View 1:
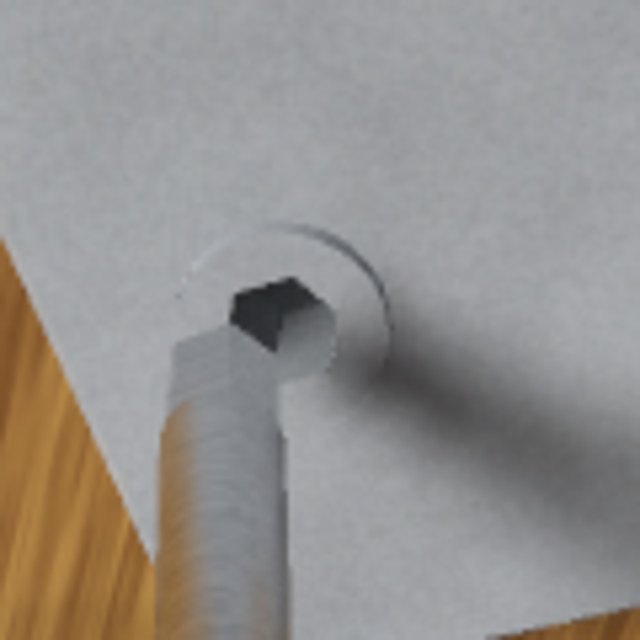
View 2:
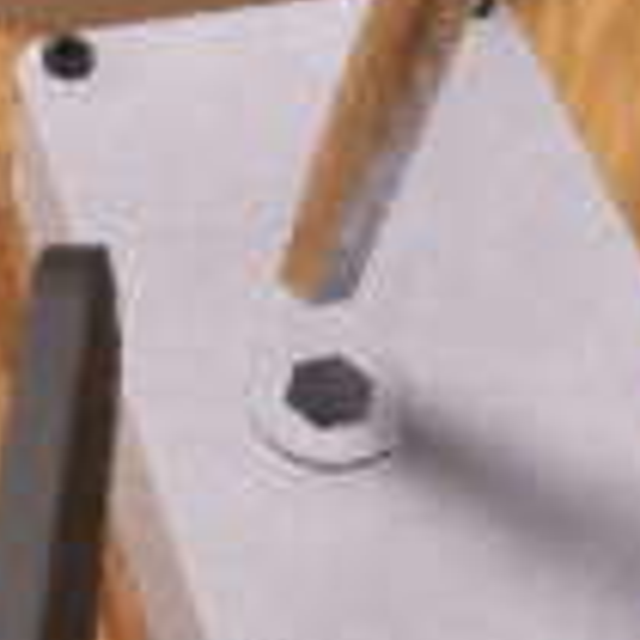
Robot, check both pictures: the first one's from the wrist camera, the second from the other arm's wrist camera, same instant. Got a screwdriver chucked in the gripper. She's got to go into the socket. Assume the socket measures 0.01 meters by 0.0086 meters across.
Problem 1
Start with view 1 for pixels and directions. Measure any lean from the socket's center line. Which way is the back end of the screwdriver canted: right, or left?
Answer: It's canted right.

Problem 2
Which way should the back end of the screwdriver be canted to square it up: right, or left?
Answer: It should be canted left.

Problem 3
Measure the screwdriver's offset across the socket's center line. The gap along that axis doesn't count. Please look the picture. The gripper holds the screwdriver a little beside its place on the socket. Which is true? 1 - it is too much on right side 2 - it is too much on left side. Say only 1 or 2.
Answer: 2

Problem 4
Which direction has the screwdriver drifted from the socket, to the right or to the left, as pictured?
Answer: It has drifted to the left.

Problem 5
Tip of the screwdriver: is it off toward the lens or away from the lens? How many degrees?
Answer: Away from the lens, 3°

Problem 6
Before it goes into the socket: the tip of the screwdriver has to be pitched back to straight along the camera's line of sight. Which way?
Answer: Toward the lens

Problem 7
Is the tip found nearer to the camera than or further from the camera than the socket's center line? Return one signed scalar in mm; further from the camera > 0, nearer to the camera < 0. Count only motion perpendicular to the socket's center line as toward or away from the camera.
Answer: -3.6
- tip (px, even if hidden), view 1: (221,374)
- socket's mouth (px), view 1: (281,332)
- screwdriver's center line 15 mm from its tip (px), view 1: (222,486)
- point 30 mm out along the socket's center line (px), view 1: (239,564)
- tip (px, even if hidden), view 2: (315,276)
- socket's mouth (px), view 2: (330,391)
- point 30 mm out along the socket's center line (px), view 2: (374,200)
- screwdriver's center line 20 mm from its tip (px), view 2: (369,139)
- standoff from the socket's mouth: 12.9 mm
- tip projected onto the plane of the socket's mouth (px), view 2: (299,355)
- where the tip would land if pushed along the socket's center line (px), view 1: (240,281)
